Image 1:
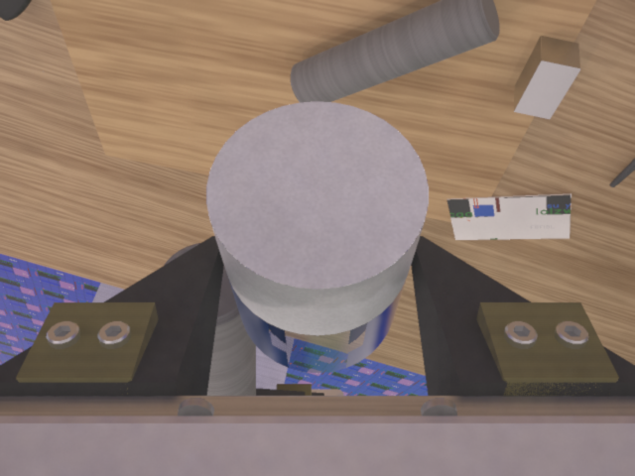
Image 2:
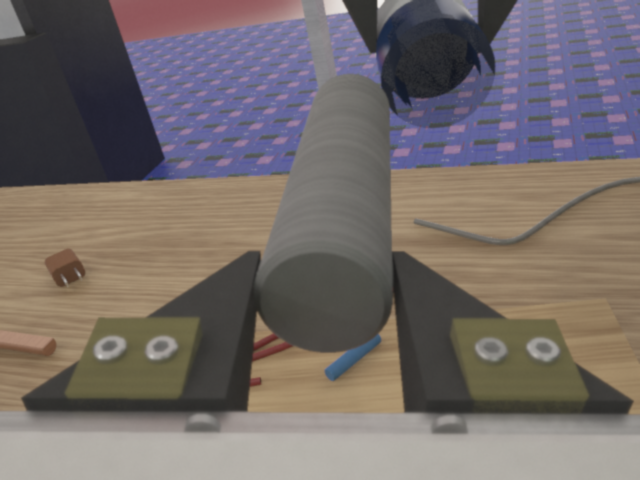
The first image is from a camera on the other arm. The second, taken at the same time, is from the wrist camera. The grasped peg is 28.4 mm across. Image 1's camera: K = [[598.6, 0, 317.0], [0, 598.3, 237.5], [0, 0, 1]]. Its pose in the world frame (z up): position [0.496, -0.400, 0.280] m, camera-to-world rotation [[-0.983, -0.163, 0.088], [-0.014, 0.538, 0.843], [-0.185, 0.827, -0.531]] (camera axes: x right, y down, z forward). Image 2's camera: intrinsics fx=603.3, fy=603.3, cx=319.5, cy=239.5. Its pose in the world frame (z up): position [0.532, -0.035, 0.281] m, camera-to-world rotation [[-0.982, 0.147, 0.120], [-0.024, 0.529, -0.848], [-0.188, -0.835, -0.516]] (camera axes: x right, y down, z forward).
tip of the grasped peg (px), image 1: [206, 280]
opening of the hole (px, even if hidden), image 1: [317, 295]
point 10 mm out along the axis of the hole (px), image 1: [317, 309]
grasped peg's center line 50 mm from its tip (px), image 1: [216, 348]
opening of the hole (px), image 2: [437, 76]
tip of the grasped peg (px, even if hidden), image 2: [350, 111]
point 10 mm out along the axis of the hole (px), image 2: [441, 86]
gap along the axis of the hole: 10.3 mm
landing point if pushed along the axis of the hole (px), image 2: [349, 99]
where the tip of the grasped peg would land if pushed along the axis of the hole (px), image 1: [200, 264]
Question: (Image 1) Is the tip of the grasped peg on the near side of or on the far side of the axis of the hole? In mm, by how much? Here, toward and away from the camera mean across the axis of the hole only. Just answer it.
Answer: far side, 16.5 mm
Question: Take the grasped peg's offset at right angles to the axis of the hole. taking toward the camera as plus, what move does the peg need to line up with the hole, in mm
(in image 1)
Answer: +16.5 mm
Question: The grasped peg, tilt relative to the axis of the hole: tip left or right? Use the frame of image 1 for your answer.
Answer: right
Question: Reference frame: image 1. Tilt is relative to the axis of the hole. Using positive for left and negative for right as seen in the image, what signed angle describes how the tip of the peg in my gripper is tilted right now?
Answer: -6°
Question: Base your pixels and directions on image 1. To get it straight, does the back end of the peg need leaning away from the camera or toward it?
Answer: Away from the camera
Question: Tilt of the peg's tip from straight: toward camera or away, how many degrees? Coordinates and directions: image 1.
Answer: Away, 4°
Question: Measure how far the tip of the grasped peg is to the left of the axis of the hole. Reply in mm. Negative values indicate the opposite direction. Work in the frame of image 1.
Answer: 29.2
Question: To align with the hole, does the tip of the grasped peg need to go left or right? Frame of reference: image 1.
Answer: right
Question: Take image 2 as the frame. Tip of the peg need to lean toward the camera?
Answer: Yes
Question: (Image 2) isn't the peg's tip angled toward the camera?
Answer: no
